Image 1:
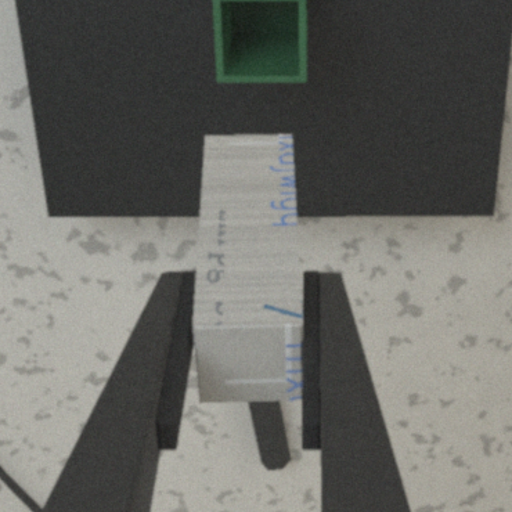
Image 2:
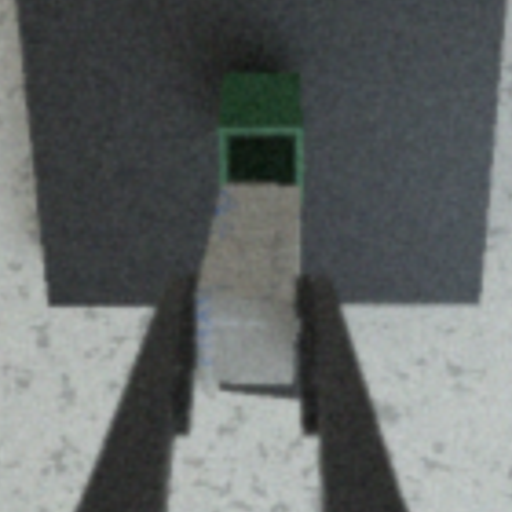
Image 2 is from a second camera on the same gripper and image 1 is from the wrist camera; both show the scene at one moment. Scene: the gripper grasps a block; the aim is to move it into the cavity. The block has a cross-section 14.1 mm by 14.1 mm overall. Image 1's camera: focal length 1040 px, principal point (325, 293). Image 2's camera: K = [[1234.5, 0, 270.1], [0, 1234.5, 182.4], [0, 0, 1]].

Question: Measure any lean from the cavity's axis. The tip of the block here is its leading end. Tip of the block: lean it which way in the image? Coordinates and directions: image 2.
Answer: Left
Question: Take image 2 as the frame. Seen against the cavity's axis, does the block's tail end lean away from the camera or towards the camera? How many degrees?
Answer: towards, 8°
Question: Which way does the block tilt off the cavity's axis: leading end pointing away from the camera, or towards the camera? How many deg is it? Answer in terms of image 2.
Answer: away, 8°
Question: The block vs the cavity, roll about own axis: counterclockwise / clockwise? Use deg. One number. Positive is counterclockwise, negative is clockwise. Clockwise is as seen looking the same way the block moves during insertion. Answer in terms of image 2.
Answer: 0
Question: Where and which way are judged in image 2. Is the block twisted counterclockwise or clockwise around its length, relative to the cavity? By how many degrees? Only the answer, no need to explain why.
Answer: 0°
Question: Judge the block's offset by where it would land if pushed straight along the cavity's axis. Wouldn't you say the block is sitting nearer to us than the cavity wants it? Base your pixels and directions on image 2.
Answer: Yes
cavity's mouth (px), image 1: (260, 38)
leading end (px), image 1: (250, 170)
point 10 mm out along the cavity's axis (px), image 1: (258, 56)
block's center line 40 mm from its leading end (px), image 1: (249, 331)
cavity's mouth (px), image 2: (261, 165)
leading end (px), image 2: (261, 221)
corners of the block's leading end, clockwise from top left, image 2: (221, 184), (300, 185), (299, 258), (222, 256)
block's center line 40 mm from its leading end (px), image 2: (247, 320)
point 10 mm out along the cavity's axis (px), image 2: (261, 187)
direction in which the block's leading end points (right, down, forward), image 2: [0.04, -0.34, 0.94]
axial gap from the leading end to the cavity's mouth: 40.3 mm
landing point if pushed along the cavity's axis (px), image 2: (262, 127)
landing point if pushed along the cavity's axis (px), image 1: (260, 82)
